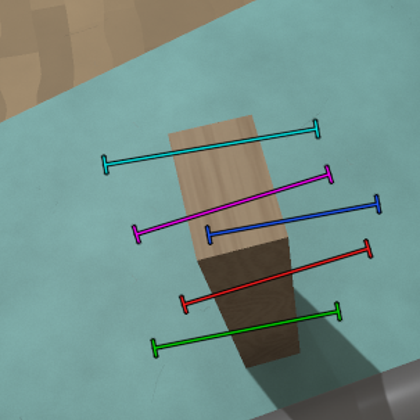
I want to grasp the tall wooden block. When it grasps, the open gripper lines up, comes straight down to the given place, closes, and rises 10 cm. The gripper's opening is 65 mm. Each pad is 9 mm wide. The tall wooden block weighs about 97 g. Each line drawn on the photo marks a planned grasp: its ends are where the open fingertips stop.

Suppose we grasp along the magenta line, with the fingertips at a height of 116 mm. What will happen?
It's held firmly, and lifts cleanly.
